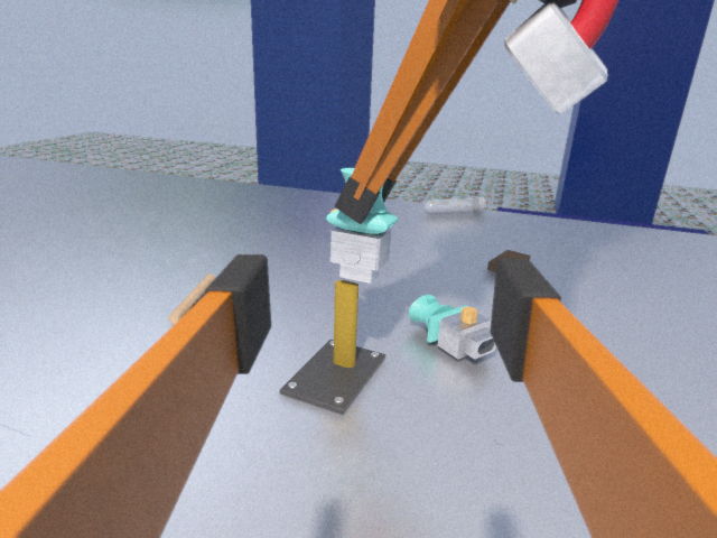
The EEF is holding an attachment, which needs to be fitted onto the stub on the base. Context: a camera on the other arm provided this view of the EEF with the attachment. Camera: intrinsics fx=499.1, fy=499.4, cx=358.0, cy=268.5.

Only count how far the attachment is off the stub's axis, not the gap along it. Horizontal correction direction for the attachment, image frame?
left
